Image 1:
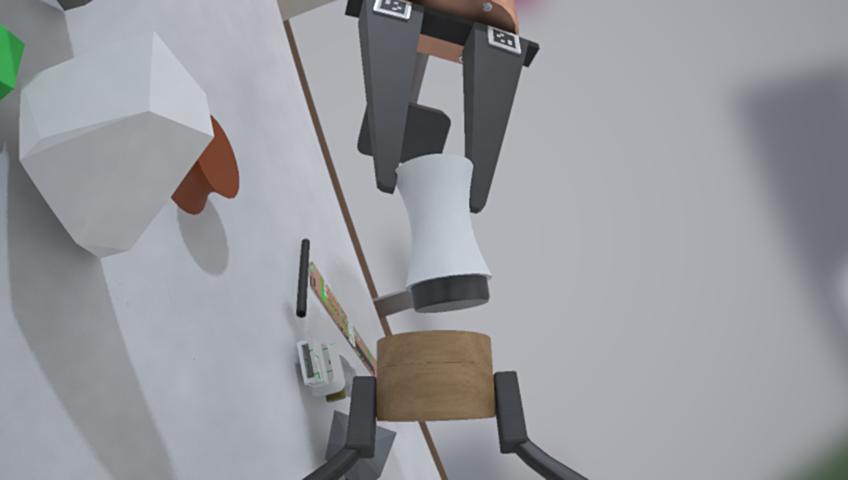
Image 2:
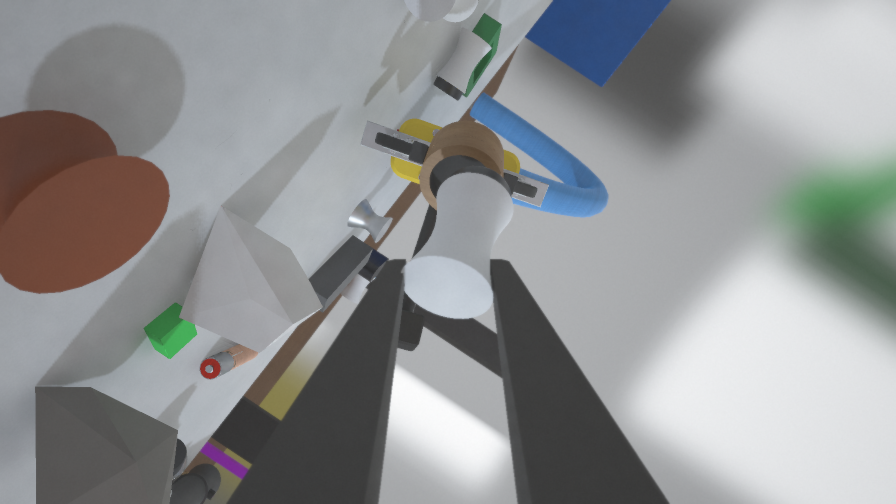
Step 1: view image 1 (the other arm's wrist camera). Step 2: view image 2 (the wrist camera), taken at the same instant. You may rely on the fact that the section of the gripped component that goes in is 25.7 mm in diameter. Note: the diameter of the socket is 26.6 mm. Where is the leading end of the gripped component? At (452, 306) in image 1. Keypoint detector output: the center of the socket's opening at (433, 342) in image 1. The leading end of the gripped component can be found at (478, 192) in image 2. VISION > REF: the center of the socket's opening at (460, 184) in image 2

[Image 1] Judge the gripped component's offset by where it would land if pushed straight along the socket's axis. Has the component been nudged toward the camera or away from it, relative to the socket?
Away from it

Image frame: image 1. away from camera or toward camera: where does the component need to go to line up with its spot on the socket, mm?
toward camera, 7.0 mm

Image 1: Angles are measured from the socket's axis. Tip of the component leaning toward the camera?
No

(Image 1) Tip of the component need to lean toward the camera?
Yes

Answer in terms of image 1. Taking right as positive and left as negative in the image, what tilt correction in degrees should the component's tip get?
-5°

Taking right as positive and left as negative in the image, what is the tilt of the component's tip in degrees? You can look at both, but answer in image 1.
5°

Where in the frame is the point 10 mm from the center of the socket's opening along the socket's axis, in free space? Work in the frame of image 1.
(432, 311)

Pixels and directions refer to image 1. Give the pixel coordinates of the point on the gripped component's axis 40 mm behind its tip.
(436, 194)

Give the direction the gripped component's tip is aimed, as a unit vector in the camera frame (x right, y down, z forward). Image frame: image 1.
[0.12, 0.95, -0.28]

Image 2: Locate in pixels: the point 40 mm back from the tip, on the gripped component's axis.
(452, 269)

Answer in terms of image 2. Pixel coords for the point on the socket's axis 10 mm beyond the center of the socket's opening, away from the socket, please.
(458, 197)

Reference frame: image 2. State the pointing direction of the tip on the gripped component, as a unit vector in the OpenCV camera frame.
[0.26, -0.70, 0.66]

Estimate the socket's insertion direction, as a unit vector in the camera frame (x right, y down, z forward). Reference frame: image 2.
[0.13, -0.64, 0.75]

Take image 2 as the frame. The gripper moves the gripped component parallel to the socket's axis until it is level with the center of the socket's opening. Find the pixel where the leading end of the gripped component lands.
(480, 175)

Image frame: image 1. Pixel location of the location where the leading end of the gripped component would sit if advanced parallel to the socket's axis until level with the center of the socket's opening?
(453, 345)

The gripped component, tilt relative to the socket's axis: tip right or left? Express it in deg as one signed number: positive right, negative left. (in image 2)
7

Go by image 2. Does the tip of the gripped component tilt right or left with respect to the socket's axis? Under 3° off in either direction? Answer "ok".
Right

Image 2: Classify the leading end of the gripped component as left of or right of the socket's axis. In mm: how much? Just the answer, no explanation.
Right, 7.7 mm

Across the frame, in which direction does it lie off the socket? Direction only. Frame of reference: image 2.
right
